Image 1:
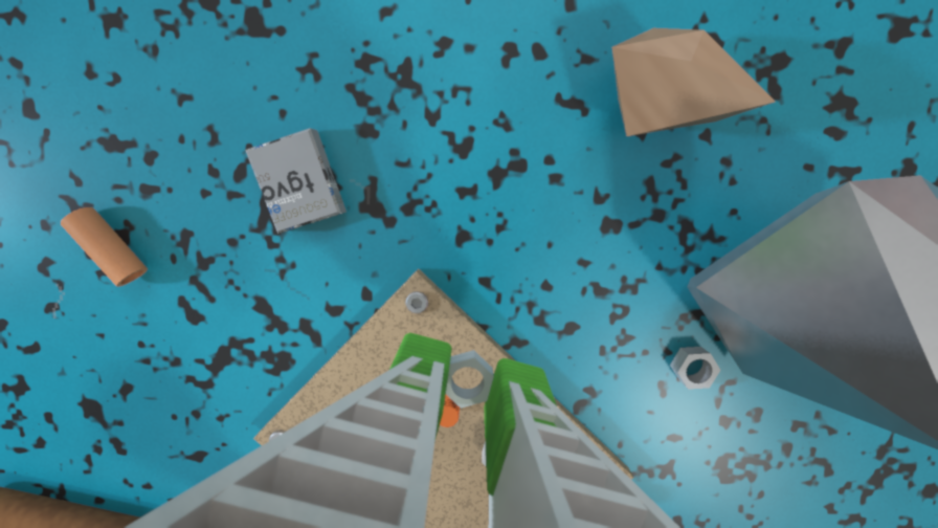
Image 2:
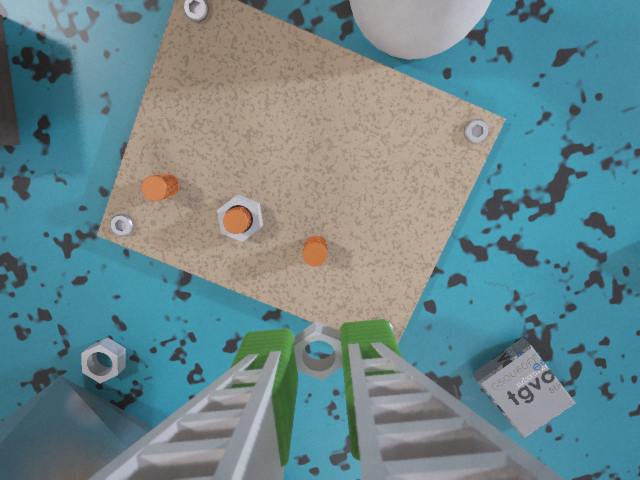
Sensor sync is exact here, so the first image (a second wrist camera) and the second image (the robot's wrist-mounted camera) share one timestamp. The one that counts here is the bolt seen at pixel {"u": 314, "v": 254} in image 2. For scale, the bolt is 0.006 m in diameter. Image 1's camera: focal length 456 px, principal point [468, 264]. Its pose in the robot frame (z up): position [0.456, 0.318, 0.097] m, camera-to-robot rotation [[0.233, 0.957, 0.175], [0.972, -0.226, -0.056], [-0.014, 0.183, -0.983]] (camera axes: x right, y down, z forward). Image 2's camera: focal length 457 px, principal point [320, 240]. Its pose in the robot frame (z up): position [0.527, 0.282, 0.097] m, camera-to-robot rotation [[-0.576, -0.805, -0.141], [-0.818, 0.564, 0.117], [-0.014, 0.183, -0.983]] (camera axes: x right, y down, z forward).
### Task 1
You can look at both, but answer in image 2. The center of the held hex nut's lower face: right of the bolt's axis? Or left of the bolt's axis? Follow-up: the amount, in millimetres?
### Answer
Right, 2.3 mm
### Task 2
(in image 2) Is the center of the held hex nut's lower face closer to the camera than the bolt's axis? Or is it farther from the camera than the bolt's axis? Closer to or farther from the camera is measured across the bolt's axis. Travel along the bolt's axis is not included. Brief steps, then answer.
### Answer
Image 2: leading end at [319, 344], bolt at [314, 254]
Image 1: leading end at [467, 373], bolt at [447, 416]
Let g be the gap along the axis, d the offset away from image 2's camera, and s the offset to the right in image 2
s ≈ 2.3 mm
In image 2 it looks 19.1 mm out along the axis: 0.22 g + 0.98 d - 0.05 s = 19.1
In image 1 it looks -9.2 mm out along the axis: 0.49 g - 0.83 d - 0.28 s = -9.2
Solving: g = 11.4 mm, d = 17.0 mm
So: Farther
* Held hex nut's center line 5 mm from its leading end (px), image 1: [467, 382]
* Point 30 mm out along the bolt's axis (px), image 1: [436, 501]
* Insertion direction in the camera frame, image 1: [0.01, -0.18, 0.98]
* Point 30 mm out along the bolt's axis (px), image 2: [310, 293]
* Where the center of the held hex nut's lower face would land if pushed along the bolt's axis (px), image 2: [320, 325]
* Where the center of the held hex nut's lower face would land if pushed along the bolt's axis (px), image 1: [468, 353]
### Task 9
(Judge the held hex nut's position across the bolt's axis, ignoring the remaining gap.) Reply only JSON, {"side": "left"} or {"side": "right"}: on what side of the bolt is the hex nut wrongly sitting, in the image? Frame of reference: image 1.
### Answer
{"side": "right"}
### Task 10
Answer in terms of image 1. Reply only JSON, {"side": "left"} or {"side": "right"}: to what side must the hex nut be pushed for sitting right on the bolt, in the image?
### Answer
{"side": "left"}
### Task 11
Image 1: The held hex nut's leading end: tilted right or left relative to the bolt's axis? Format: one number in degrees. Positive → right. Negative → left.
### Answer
-1
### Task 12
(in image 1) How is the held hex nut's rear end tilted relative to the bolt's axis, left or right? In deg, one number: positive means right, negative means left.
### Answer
+1
